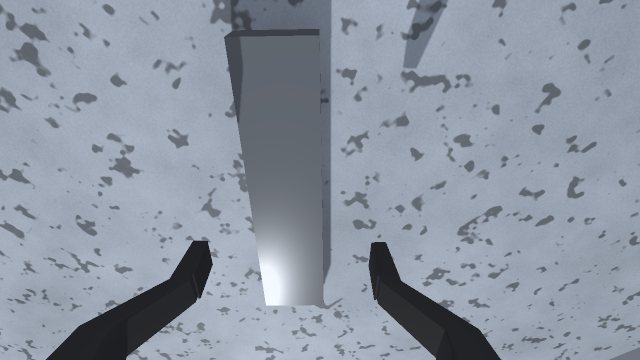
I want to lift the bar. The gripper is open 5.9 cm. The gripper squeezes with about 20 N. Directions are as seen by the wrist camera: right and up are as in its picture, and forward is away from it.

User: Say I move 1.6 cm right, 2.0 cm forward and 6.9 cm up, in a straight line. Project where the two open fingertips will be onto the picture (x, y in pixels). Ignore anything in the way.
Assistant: [262, 82] and [399, 83]

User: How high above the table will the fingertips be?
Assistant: -0.7 cm

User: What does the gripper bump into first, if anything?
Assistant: The bar

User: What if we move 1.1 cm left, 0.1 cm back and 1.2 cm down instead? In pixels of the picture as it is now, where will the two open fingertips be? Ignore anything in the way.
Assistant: [180, 286] and [340, 287]

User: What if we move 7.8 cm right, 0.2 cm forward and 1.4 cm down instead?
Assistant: [418, 289] and [574, 290]

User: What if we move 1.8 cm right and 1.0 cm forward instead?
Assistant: [264, 246] and [411, 248]

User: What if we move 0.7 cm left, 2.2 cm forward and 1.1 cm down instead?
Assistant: [210, 266] and [345, 267]

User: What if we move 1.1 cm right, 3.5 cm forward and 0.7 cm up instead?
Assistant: [257, 222] and [382, 223]

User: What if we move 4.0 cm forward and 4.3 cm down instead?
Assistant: [237, 322] and [357, 323]
